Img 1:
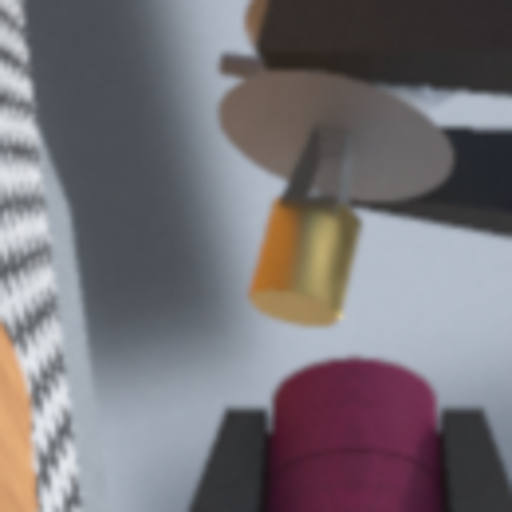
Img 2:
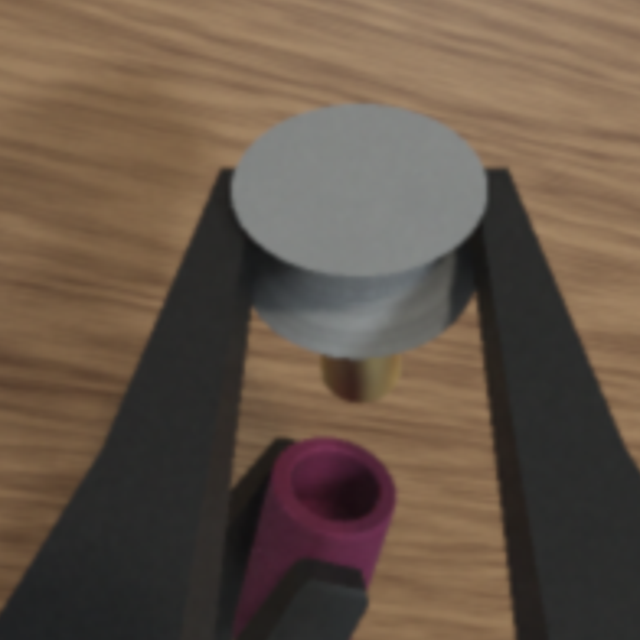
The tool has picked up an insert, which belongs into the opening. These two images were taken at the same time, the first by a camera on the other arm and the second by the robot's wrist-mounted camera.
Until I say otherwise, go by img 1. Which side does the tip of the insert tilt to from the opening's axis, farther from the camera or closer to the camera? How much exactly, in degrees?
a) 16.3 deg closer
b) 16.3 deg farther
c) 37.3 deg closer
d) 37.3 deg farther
b

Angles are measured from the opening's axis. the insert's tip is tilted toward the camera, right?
no

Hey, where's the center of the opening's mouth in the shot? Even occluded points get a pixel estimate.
(354, 402)

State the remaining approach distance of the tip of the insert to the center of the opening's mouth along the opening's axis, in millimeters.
19.9 mm

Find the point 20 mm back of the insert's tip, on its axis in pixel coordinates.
(319, 203)

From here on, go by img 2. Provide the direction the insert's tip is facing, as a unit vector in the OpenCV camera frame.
[-0.01, 0.79, 0.61]

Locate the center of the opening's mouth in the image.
(335, 482)

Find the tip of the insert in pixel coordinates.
(360, 371)

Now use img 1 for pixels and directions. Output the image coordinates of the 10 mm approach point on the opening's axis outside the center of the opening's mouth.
(354, 349)

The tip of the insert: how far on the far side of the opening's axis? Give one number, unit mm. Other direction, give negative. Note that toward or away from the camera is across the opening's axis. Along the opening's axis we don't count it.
2.9

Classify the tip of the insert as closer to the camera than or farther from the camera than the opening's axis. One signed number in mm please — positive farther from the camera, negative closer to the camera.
2.9

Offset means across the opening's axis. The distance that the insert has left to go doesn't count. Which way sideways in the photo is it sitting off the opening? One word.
left

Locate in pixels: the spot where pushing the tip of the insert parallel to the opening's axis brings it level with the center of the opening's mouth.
(290, 410)

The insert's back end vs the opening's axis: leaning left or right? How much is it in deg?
11.2 deg right

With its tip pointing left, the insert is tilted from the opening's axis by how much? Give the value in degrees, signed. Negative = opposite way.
11.2

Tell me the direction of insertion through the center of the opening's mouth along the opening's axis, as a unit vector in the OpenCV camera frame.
[0.00, 0.82, -0.57]

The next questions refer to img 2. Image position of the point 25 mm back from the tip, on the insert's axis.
(360, 288)

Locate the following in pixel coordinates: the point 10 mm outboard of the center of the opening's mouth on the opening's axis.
(346, 445)

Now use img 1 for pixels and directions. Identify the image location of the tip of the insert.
(294, 309)

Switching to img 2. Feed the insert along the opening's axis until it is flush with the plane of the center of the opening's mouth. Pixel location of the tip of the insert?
(339, 445)

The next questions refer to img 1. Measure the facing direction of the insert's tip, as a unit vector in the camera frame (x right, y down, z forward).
[-0.20, 0.93, -0.31]
